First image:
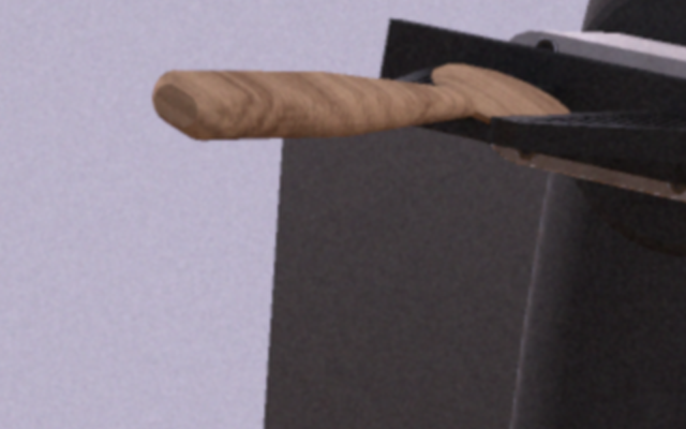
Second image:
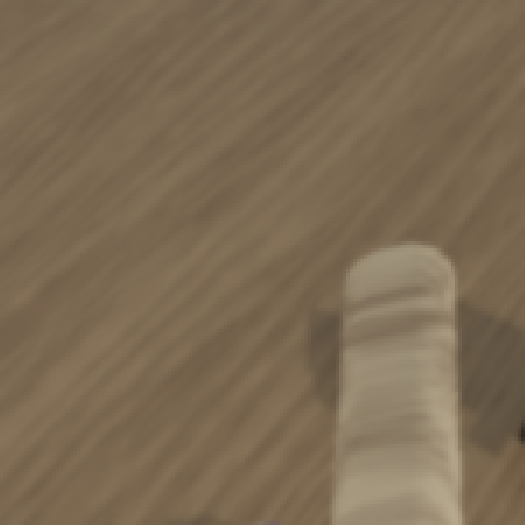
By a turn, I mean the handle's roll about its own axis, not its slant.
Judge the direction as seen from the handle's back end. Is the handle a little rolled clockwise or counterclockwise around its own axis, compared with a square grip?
counterclockwise
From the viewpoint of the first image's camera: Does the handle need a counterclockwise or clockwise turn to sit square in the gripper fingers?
counterclockwise
